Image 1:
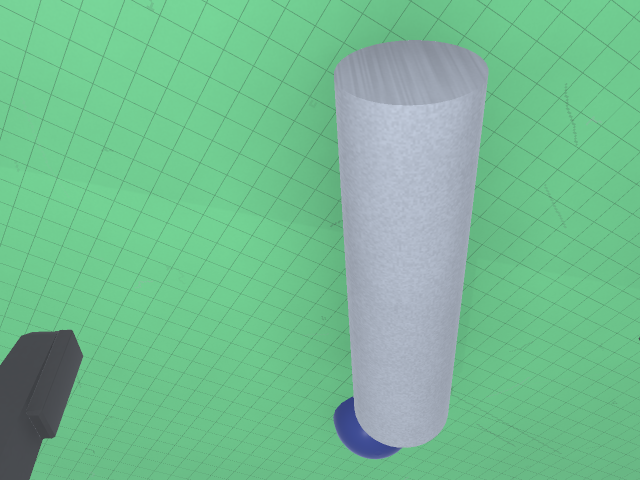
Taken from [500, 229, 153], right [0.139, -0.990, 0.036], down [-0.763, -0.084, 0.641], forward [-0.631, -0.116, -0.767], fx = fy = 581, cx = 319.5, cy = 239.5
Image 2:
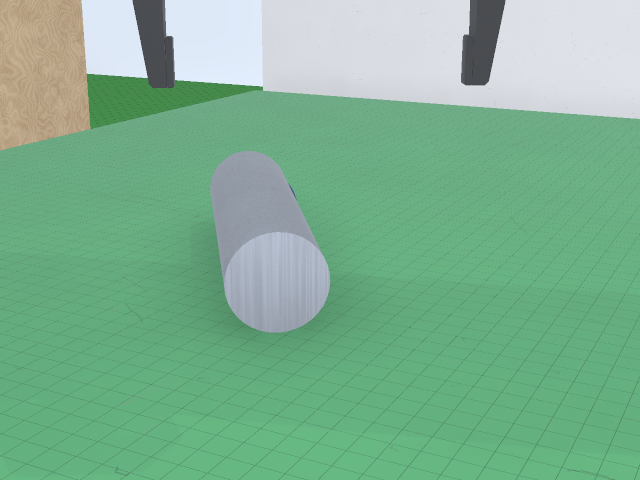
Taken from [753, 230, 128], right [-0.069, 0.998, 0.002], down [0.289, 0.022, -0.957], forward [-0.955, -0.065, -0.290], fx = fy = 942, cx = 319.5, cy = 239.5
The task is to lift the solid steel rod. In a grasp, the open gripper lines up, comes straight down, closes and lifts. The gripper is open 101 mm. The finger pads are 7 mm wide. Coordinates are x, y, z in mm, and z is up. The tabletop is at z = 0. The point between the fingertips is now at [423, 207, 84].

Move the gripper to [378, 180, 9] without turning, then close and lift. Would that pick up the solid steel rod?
Yes.
